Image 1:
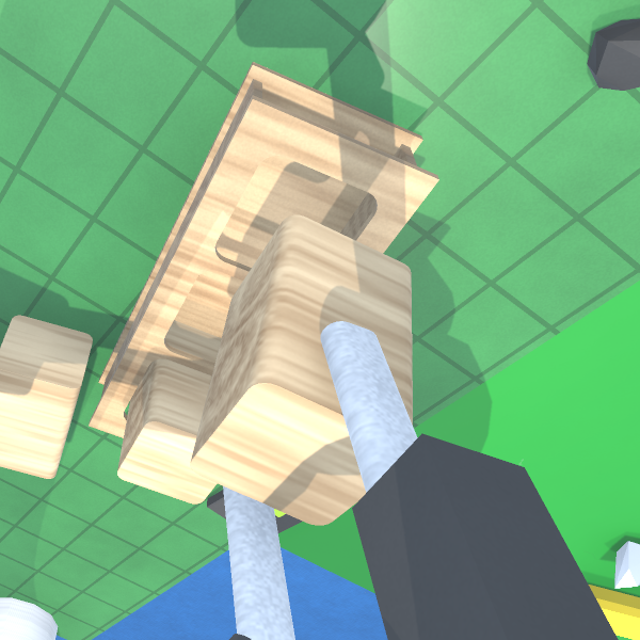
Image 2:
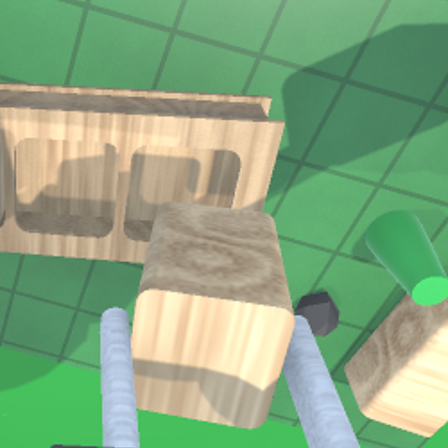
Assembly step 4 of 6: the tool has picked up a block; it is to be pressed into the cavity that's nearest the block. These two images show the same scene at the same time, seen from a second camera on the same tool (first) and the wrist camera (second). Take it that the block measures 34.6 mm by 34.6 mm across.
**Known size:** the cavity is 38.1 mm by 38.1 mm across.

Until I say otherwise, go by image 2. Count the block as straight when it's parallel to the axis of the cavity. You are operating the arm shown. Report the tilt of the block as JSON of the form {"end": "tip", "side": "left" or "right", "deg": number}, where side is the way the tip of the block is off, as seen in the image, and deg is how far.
{"end": "tip", "side": "right", "deg": 5}

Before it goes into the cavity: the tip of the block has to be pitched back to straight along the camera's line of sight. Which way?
Toward the lens

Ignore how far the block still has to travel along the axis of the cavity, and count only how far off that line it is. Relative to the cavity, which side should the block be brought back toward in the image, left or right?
Left

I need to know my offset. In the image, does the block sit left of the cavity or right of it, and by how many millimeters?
Right of it, 6 mm

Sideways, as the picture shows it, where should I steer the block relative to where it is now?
Further left

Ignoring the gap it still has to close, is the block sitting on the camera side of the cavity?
No

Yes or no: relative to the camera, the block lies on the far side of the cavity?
Yes

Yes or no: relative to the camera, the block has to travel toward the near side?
Yes
